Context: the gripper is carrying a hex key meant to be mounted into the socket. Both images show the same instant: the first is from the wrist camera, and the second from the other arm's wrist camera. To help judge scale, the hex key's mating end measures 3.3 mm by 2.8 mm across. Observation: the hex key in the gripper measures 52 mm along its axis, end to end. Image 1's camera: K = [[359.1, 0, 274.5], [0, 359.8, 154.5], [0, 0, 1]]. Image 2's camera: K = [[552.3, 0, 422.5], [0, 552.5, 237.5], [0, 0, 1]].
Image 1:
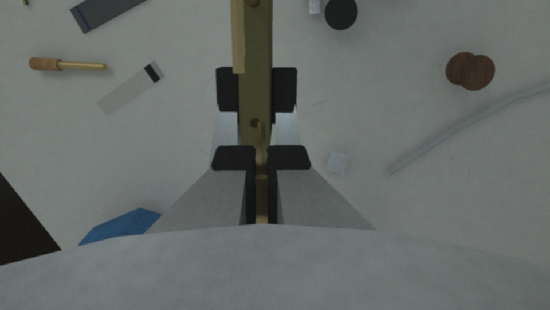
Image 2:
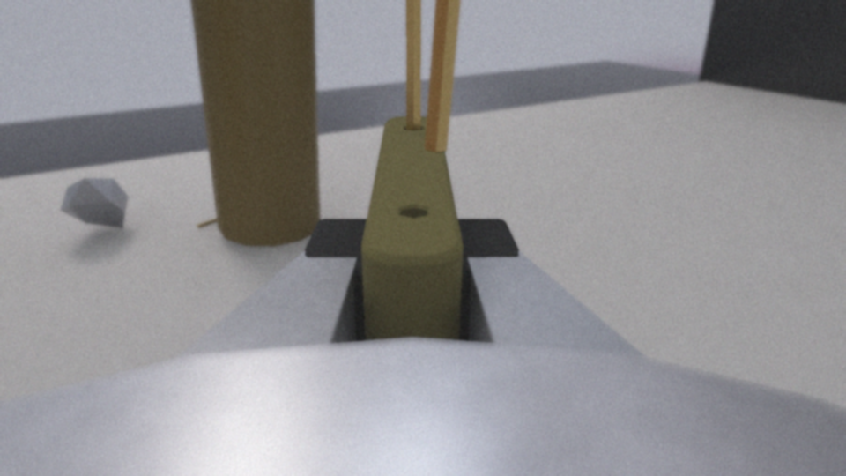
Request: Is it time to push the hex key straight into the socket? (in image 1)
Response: No. Swing the hex key's tail end 3.5° left, pivoting on its leading end. Move the hex key 2 mm left and 3 mm to the far side. Then slide it straight in.
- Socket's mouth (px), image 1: (255, 123)
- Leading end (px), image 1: (261, 124)
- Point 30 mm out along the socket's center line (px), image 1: (247, 150)
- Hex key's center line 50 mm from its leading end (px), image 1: (261, 182)
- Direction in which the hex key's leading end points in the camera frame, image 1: [-0.04, -0.35, 0.93]
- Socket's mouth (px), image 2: (414, 211)
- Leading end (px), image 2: (435, 149)
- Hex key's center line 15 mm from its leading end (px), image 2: (445, 24)
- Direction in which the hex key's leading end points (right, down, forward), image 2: [-0.07, 0.90, 0.42]
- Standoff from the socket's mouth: 8 mm
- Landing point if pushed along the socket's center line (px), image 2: (434, 205)
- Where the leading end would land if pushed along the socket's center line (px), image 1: (262, 118)
